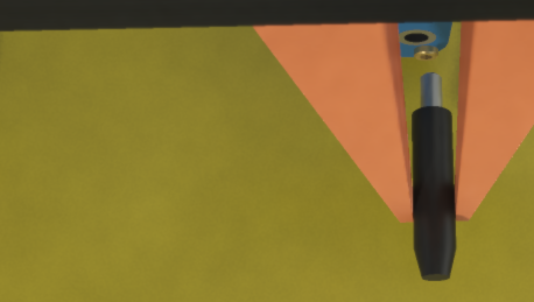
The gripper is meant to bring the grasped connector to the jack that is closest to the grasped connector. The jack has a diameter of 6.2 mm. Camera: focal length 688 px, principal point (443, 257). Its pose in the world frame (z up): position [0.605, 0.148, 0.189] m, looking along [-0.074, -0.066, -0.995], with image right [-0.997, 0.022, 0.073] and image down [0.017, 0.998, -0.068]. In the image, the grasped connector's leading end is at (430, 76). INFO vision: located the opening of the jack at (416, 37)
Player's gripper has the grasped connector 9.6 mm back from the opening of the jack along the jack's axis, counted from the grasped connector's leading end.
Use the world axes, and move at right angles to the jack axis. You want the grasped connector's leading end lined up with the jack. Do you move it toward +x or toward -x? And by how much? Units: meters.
0.003 m +x
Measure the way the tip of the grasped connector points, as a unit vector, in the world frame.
[-0.01, -0.98, -0.21]
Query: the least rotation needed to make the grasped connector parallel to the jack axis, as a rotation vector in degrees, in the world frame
[-12, 0, 1]
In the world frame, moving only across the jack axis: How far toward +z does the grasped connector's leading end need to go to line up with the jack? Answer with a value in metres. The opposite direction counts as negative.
+0.001
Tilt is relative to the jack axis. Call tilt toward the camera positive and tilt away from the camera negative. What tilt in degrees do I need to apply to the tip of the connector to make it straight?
+12.0°
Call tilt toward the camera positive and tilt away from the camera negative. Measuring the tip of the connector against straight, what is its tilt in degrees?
-12.0°
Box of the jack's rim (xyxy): [404, 32, 428, 42]
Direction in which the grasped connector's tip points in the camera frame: [-0.03, -0.96, 0.27]
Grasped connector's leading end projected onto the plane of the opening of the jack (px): (430, 38)
